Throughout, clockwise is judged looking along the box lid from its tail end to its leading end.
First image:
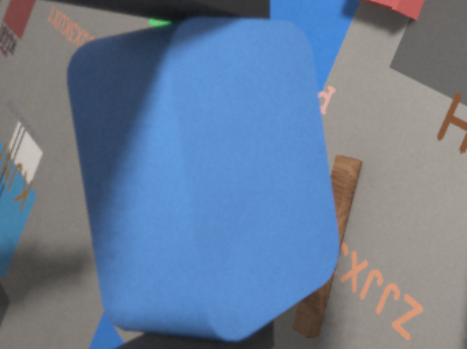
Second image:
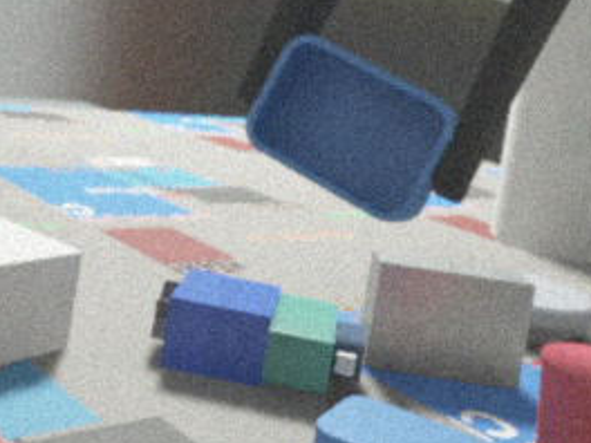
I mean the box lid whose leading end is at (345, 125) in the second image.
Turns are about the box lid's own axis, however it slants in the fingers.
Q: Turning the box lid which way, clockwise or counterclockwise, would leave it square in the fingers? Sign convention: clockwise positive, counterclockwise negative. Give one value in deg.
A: 6

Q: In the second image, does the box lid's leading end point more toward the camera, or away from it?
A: Toward

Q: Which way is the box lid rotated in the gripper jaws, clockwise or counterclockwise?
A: Counterclockwise
